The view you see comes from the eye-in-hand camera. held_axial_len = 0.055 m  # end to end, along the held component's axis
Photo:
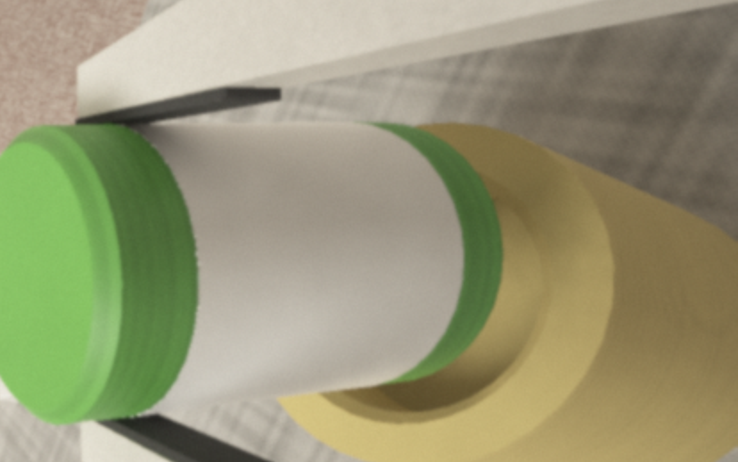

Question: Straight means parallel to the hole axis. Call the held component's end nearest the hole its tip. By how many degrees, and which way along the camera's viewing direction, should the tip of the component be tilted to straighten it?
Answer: 3° away from the camera
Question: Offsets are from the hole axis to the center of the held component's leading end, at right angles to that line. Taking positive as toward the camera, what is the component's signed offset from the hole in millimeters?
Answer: +6.0 mm
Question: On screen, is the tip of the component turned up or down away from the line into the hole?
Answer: up
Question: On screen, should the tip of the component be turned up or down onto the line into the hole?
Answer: down
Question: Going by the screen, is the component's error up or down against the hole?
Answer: The error is up on the screen.
